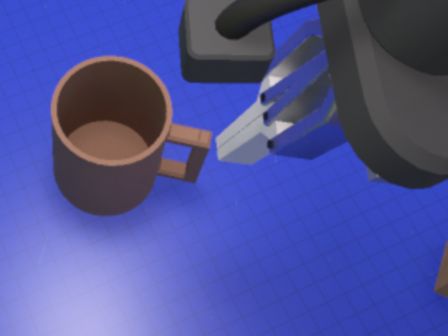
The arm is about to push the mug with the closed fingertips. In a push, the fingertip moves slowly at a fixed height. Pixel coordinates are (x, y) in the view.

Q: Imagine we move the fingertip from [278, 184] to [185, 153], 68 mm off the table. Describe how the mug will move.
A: It slides along with almost no turn.
